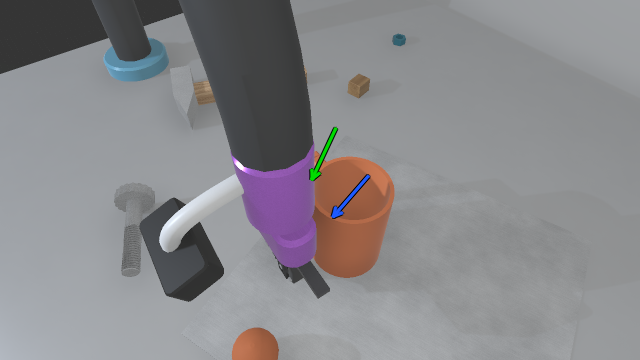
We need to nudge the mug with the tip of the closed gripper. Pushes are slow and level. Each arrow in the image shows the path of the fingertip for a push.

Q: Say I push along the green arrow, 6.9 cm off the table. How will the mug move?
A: It slides, and turns counterclockwise by about 30° (seen from above).
